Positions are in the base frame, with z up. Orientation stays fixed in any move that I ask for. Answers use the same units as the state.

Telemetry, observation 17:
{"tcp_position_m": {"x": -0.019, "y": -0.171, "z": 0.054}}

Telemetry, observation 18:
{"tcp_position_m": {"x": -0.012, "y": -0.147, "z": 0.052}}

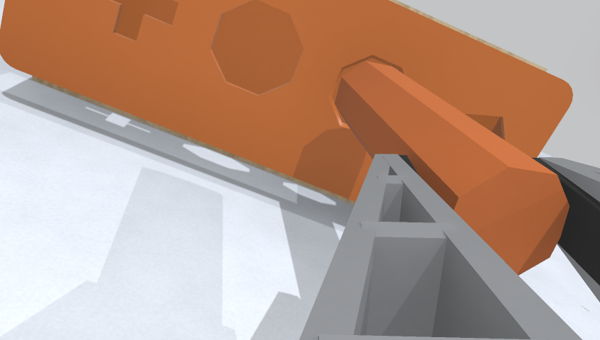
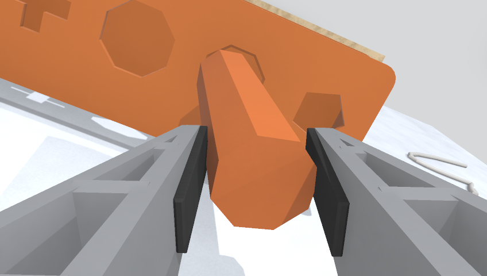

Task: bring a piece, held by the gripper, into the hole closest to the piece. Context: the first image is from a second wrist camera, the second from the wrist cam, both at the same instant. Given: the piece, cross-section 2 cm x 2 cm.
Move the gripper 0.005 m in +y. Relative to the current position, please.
{"x": 0.000, "y": 0.005, "z": 0.000}
